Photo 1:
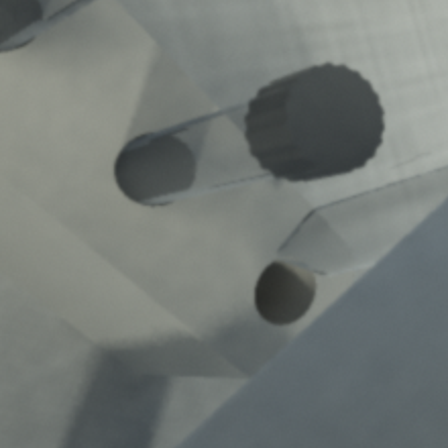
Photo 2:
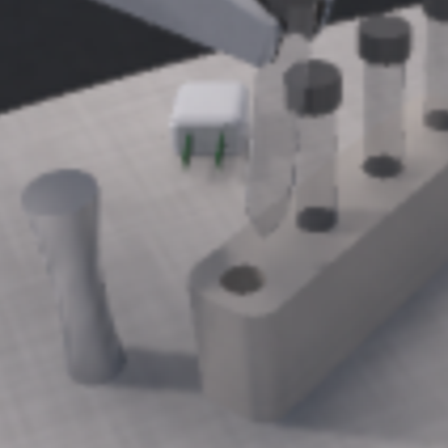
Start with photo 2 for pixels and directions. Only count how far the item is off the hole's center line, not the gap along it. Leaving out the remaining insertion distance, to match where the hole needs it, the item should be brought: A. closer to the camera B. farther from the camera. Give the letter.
A
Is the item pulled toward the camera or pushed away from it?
pushed
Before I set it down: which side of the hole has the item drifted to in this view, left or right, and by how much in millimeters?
Right, 7.0 millimeters
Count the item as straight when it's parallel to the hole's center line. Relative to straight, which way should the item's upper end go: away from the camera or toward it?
Its upper end should go away from the camera.
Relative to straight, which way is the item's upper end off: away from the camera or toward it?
Its upper end is off toward the camera.
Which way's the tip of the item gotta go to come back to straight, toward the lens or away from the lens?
Toward
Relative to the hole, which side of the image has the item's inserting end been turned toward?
Left
